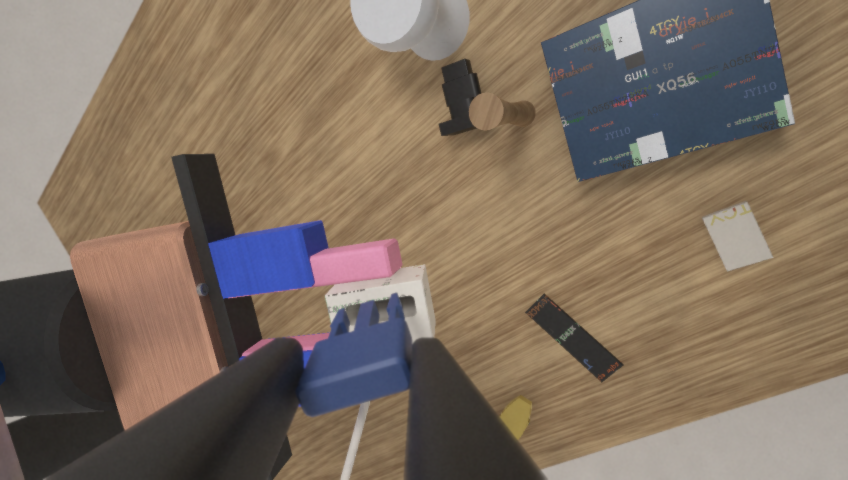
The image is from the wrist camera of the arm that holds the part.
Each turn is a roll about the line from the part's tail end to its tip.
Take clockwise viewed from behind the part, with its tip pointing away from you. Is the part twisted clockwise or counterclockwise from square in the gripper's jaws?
counterclockwise

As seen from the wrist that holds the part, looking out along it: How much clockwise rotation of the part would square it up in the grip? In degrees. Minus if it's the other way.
17

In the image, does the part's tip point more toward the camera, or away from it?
away
